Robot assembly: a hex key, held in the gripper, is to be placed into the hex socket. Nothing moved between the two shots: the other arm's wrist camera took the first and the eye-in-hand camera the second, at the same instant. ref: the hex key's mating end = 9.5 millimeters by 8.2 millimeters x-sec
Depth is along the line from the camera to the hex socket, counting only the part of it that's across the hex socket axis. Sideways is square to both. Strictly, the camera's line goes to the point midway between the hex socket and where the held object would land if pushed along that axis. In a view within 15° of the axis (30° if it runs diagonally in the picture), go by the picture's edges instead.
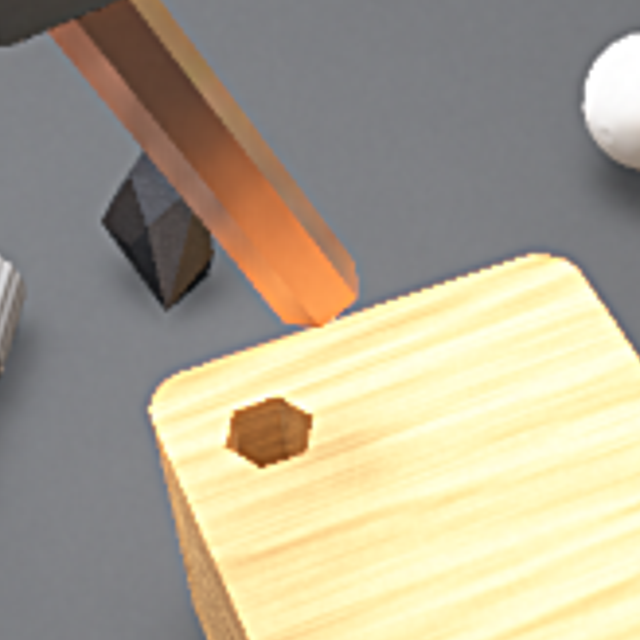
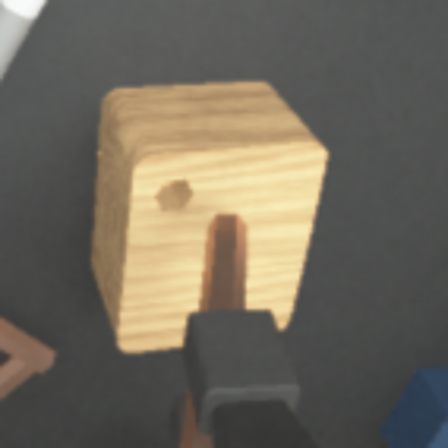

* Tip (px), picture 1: (322, 296)
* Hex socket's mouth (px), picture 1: (269, 431)
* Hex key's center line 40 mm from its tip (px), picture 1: (120, 36)
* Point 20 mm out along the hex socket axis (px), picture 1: (250, 305)
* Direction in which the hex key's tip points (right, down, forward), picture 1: [0.41, 0.54, 0.73]
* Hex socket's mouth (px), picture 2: (174, 195)
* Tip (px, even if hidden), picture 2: (227, 226)
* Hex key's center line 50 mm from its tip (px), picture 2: (217, 361)
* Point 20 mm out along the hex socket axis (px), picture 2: (199, 242)
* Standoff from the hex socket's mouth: 16.7 mm
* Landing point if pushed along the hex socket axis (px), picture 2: (205, 188)
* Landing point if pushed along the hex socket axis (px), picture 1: (334, 400)

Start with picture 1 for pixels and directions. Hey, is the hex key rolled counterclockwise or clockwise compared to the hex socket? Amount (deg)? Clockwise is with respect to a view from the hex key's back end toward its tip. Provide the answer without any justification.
Counterclockwise, 8.9 degrees

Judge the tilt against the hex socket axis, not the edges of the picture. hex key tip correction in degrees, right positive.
-22.3

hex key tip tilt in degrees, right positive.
22.3

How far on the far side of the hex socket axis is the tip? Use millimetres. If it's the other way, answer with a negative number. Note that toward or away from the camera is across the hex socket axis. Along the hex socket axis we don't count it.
3.1

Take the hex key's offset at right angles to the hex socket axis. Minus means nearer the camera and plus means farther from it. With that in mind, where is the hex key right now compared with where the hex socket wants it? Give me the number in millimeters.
+3.1 mm

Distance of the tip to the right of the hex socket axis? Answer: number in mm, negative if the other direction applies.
7.4

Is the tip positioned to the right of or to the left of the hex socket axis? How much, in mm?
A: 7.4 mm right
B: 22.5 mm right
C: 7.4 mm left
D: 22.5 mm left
A

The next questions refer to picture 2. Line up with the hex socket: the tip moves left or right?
Left

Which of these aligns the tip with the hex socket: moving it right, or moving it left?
Left
